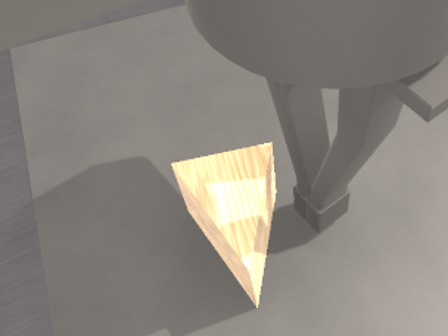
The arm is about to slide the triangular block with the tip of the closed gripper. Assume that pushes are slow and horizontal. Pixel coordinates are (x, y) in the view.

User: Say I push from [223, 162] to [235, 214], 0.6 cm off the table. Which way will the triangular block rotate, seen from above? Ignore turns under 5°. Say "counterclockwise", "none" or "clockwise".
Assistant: none
